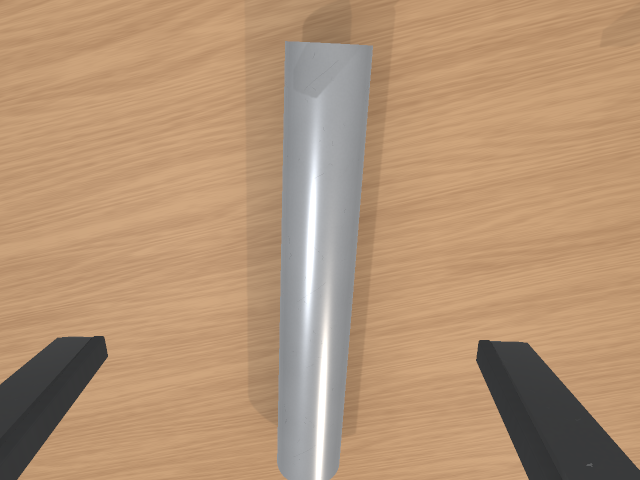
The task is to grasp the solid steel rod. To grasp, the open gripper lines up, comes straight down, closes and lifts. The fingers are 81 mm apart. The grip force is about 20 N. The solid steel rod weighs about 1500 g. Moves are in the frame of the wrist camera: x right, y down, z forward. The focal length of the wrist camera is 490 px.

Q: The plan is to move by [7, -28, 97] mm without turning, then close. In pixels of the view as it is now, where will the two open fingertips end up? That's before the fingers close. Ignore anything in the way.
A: [223, 229] and [418, 229]

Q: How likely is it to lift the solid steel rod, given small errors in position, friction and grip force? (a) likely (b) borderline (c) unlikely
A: c
